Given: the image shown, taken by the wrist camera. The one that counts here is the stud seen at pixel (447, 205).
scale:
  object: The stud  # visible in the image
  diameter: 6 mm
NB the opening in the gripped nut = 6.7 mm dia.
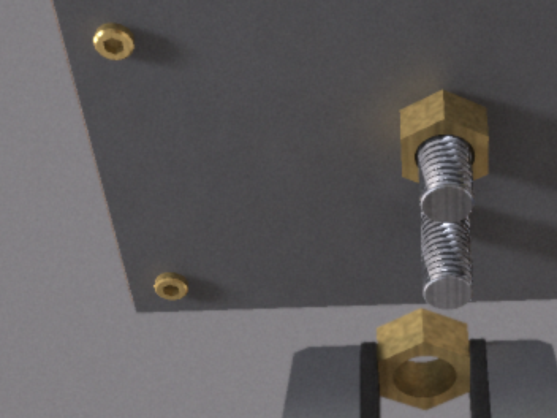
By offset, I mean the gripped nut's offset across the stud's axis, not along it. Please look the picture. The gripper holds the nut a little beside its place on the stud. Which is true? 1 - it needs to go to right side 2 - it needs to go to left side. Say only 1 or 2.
1

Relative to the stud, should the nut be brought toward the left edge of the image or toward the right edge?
It should be brought toward the right edge.

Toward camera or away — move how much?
9.0 mm toward the camera.

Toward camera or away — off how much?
9.0 mm away from the camera.
